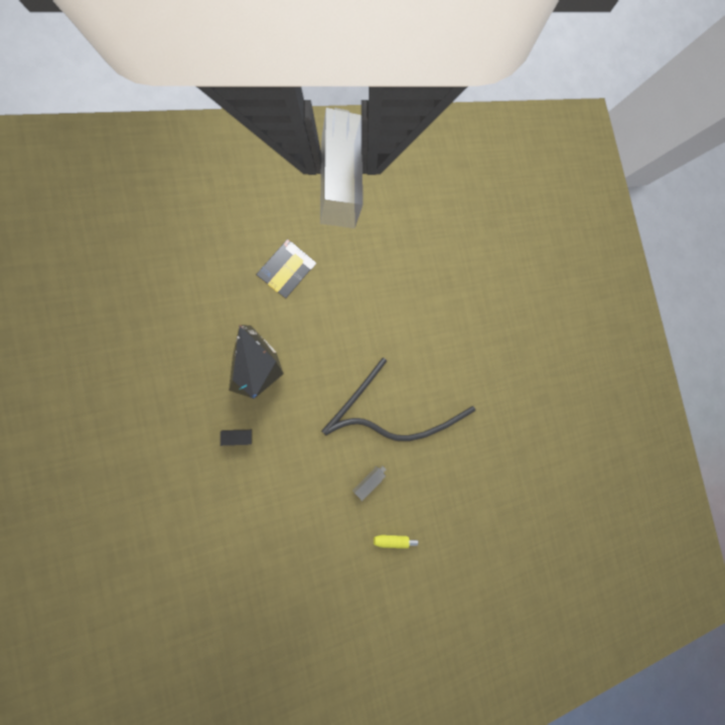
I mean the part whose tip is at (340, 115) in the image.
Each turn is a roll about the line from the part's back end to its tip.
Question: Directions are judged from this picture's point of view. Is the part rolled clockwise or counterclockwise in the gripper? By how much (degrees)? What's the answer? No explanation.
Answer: Clockwise, 14 deg
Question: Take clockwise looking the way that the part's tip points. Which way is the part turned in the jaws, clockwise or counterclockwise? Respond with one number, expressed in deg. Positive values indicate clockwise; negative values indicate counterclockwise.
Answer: 14
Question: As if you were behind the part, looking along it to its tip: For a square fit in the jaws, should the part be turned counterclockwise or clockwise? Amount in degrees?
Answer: Counterclockwise, 14 deg
